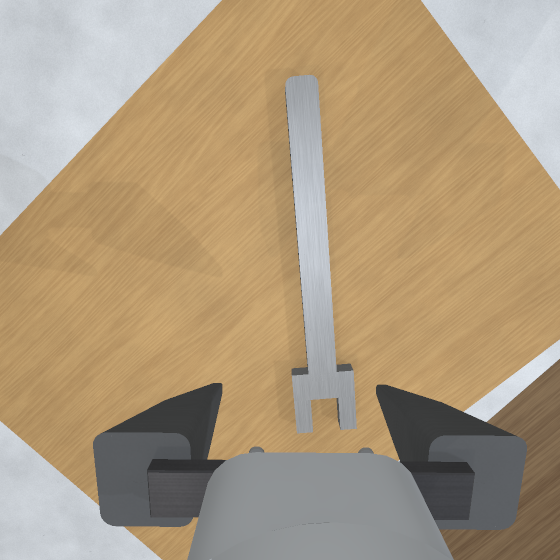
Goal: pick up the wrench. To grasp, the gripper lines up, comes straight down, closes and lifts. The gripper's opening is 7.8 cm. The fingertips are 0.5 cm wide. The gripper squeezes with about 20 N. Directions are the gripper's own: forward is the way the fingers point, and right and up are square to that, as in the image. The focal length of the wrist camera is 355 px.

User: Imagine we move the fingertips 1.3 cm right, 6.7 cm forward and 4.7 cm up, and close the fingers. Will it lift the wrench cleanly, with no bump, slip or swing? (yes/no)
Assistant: no

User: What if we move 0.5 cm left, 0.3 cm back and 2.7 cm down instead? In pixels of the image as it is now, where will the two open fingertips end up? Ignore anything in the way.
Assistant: (214, 439) and (365, 440)

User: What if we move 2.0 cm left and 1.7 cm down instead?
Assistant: (184, 417) and (335, 419)

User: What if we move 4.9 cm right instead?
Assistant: (319, 388) and (472, 390)

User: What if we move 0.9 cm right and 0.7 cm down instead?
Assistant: (240, 400) and (392, 402)
